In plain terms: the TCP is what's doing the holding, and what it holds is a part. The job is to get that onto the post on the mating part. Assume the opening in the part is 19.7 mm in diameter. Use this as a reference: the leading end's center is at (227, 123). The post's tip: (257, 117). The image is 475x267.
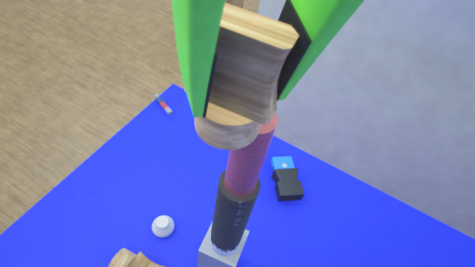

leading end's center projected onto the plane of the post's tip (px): (226, 127)
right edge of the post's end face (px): (277, 121)
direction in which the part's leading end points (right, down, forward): [-0.11, 0.61, 0.78]

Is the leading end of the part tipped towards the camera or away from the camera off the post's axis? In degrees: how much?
away, 1 deg
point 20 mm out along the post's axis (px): (265, 83)

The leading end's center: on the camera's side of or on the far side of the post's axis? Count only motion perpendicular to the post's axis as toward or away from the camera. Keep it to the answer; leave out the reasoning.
camera's side
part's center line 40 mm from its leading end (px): (237, 42)

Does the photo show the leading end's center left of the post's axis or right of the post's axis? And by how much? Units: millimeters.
left, 11.9 mm

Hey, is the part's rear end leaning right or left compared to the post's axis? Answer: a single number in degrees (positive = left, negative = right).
1
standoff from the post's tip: 2.1 mm
